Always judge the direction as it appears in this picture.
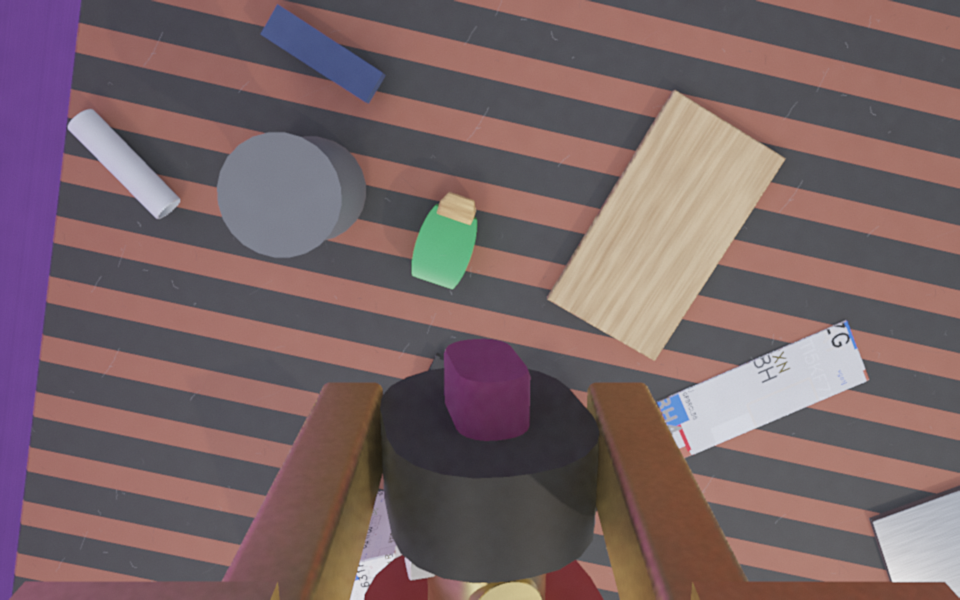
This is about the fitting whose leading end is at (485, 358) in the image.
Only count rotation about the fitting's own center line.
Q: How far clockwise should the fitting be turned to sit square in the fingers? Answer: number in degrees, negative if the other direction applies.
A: 14

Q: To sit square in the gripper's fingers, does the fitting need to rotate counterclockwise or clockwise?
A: Clockwise
